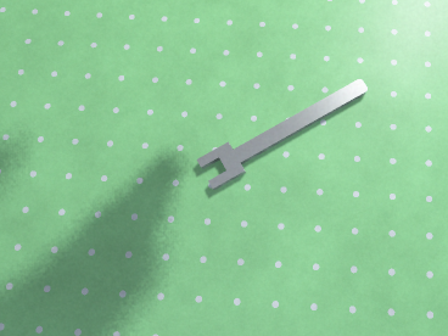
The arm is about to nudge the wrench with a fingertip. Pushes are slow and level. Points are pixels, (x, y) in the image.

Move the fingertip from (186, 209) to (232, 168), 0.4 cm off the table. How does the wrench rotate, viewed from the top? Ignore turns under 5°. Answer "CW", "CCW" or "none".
none
